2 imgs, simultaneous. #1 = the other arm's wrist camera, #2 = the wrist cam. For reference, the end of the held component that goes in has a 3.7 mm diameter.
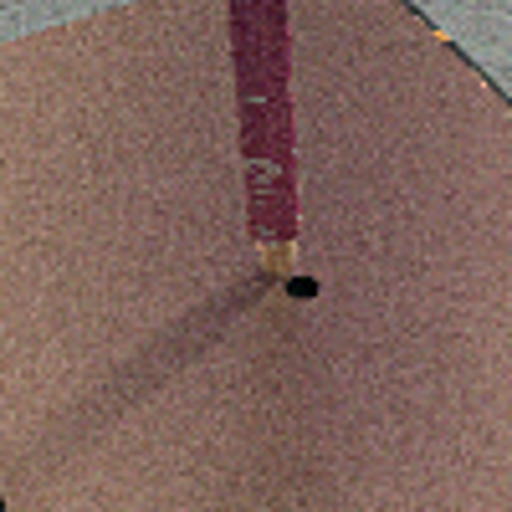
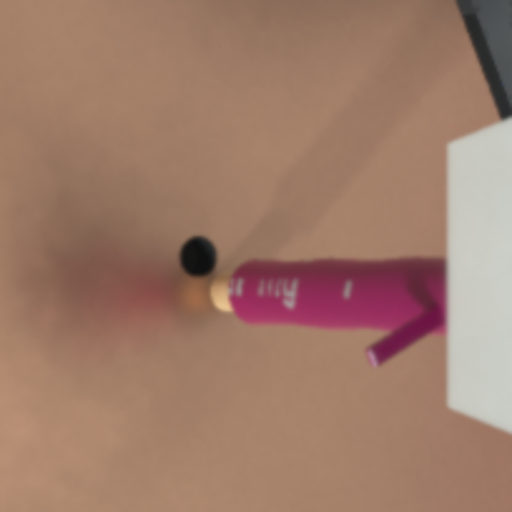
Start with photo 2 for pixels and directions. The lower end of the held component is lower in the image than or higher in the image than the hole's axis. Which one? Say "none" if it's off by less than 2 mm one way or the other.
Lower

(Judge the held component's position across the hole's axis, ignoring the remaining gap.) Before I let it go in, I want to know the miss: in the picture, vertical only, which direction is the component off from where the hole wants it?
Down

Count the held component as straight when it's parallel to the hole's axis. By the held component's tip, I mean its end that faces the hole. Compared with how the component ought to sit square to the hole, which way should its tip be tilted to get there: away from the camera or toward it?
Away from the camera

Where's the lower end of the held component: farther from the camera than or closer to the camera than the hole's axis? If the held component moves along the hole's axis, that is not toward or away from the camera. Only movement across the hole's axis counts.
Farther
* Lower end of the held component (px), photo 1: (277, 263)
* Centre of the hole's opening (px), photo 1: (302, 287)
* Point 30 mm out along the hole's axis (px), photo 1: (301, 62)
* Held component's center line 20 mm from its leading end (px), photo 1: (266, 119)
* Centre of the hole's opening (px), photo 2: (198, 256)
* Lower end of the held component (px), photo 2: (227, 291)
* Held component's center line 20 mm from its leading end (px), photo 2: (344, 294)
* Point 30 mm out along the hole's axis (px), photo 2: (369, 252)
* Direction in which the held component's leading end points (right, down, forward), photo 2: [-0.57, 0.00, 0.82]
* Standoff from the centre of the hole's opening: 0.7 mm
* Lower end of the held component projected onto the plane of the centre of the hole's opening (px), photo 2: (224, 291)
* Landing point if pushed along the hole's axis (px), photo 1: (278, 267)
